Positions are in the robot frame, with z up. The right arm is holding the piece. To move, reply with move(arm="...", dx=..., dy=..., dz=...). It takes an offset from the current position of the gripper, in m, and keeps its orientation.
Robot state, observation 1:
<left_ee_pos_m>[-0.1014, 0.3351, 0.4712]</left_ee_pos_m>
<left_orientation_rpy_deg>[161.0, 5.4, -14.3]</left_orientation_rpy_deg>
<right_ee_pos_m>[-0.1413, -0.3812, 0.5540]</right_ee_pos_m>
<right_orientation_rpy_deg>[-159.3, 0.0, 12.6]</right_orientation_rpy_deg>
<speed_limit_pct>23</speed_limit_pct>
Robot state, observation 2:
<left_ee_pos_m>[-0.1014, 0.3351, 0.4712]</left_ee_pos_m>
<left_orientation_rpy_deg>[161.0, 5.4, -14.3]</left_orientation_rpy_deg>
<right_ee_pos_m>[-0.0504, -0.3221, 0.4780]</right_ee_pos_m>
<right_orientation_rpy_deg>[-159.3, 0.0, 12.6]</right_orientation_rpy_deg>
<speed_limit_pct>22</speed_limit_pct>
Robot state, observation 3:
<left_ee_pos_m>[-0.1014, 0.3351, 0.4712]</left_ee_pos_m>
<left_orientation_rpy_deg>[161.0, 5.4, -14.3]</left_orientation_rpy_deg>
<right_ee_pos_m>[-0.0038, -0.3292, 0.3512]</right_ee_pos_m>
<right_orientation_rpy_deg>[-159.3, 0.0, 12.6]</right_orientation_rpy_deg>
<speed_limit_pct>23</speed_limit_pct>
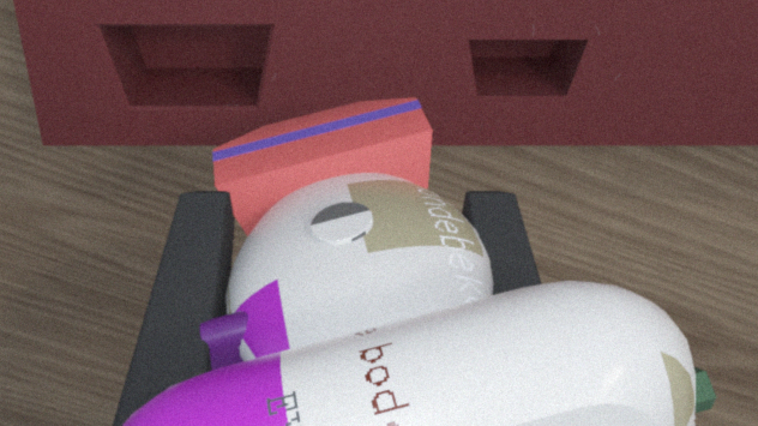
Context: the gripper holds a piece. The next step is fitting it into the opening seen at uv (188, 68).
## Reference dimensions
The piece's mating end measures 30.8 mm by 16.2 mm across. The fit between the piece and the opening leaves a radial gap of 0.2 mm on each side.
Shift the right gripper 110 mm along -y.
move(arm="right", dx=0.0000, dy=-0.1100, dz=0.0000)
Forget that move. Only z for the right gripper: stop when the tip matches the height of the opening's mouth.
move(arm="right", dx=0.0000, dy=0.0000, dz=-0.0249)
